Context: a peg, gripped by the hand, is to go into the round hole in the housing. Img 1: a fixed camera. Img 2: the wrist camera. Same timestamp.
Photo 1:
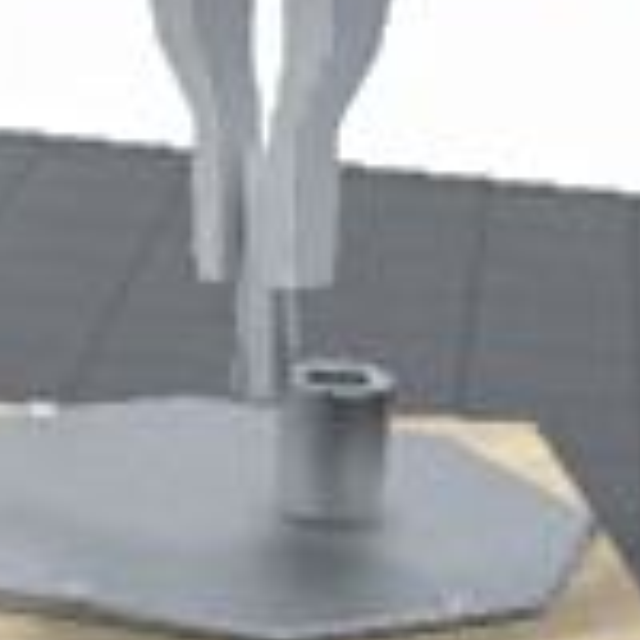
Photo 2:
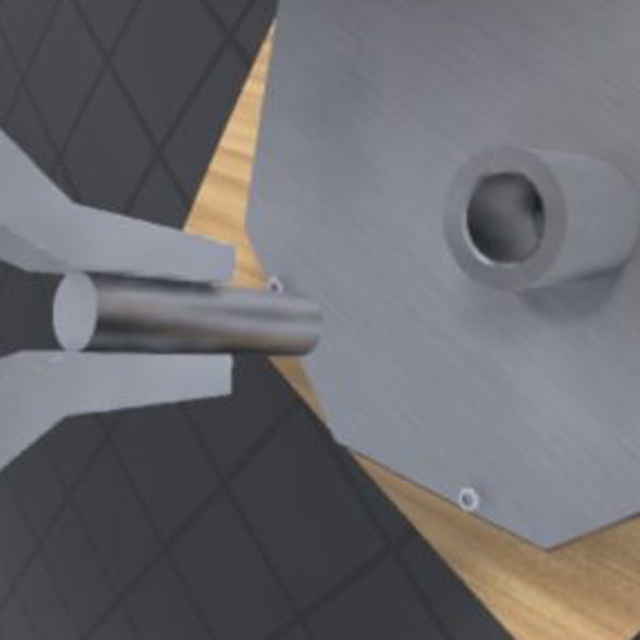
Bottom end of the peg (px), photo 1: (265, 396)
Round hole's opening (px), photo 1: (337, 377)
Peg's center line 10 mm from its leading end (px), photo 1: (265, 332)
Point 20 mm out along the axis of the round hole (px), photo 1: (346, 260)
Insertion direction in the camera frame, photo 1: [-0.10, 0.94, 0.33]
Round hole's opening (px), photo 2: (501, 218)
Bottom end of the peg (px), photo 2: (298, 325)
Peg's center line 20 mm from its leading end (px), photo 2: (196, 318)
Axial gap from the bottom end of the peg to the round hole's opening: 5.4 mm
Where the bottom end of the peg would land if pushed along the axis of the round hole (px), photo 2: (323, 321)
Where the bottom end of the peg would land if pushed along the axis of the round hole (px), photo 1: (262, 428)

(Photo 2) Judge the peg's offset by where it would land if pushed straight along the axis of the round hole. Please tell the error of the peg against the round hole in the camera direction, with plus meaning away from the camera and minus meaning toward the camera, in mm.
+33.1 mm

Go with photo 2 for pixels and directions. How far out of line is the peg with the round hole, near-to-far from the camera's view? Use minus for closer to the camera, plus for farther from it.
+33.1 mm

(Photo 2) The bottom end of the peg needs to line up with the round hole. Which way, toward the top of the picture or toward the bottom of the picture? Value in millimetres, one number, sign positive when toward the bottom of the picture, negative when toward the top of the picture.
-12.3

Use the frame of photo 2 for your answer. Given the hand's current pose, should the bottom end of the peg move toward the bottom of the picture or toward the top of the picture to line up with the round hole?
Up

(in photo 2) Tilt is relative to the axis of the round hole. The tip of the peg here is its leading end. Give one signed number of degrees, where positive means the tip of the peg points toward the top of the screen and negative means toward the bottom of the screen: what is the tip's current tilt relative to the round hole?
-8

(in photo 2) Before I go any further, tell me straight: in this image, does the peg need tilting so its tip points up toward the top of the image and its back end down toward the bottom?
Yes

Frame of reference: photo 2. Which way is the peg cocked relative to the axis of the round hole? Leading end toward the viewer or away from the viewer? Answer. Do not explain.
Away
